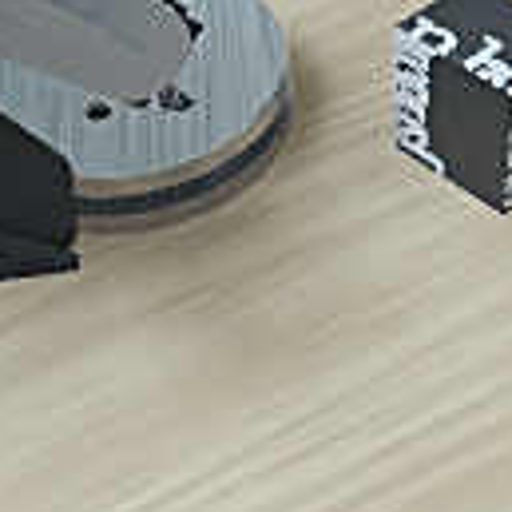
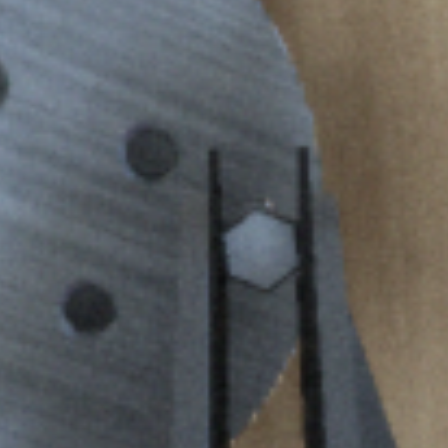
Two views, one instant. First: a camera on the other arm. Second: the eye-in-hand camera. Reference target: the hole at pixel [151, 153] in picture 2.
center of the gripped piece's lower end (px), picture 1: (170, 105)
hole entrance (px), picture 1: (180, 101)
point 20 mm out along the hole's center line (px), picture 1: (169, 24)
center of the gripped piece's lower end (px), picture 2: (260, 218)
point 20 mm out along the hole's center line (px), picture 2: (151, 173)
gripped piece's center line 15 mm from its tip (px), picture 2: (261, 243)
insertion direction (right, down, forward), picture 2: [-0.14, -0.22, 0.96]
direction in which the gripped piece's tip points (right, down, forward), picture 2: [-0.07, -0.23, 0.97]
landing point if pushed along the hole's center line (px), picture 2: (253, 207)
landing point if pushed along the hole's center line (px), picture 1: (175, 138)

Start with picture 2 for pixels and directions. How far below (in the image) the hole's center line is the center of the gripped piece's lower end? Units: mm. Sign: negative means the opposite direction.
5.4

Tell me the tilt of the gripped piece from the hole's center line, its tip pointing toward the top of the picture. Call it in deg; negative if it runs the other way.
0

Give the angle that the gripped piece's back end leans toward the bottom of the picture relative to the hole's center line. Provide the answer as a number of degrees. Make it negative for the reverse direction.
0

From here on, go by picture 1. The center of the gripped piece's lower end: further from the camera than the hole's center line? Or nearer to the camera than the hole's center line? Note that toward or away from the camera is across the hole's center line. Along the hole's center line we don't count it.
nearer

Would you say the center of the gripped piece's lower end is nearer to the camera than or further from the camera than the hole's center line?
nearer

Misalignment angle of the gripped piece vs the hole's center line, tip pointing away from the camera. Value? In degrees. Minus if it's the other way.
-4
